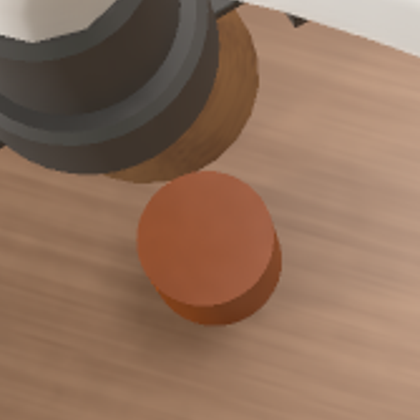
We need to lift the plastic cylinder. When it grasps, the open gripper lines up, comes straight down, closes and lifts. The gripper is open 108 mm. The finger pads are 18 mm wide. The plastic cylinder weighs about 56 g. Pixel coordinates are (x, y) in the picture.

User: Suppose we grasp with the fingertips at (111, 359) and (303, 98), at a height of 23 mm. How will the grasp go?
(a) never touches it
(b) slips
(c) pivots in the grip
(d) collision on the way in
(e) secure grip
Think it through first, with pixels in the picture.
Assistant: Way in: clear.
The fingers overlap it by 17 mm from their tips.
Width at the pads: 44 mm
Once gripped, the pads press on it head-on.
Weight: about 56 g
Center of mass: (211, 250), 4 mm horizontally from the middle of where it's gripped
The pads can hold that.
Answer: e
